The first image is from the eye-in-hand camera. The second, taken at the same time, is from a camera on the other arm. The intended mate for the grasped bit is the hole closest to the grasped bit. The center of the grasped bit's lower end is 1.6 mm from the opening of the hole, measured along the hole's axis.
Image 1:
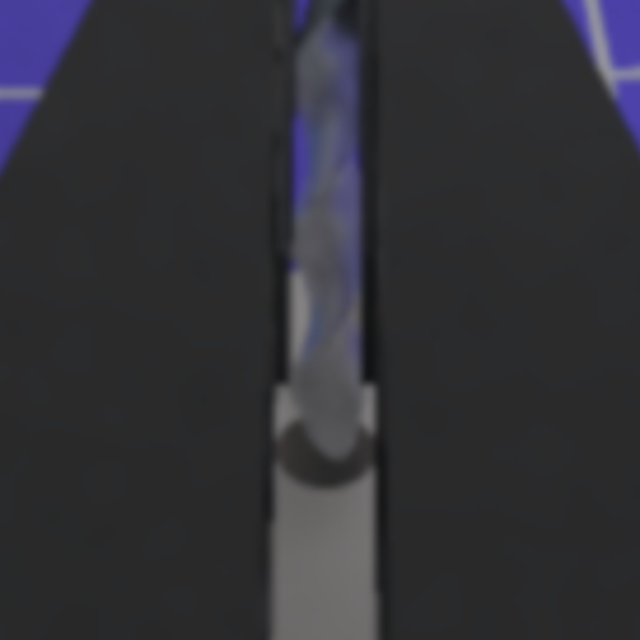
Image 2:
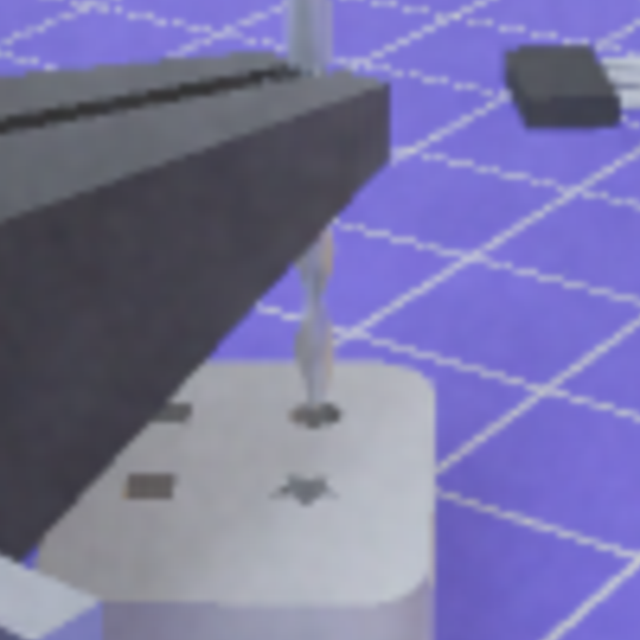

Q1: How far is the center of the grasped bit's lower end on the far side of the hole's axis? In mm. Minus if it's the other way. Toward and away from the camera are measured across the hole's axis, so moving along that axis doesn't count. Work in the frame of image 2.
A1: 0.0
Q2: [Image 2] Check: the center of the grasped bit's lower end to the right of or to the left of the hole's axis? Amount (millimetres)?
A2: 0.0 mm
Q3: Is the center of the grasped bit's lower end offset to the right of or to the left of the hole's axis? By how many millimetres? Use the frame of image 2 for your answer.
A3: 0.0 mm
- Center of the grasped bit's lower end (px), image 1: (325, 432)
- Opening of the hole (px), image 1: (325, 450)
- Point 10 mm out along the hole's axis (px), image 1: (326, 331)
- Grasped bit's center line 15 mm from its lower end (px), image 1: (326, 248)
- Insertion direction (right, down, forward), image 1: [0.00, 0.77, 0.64]
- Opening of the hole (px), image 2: (315, 414)
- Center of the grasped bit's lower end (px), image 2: (315, 402)
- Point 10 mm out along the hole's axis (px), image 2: (314, 333)
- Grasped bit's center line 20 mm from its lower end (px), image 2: (312, 235)
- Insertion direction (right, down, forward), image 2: [0.02, 0.92, 0.38]
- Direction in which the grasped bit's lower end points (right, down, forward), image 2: [0.02, 0.92, 0.38]
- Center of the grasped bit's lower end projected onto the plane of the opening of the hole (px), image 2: (315, 414)
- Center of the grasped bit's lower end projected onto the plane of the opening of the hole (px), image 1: (325, 449)
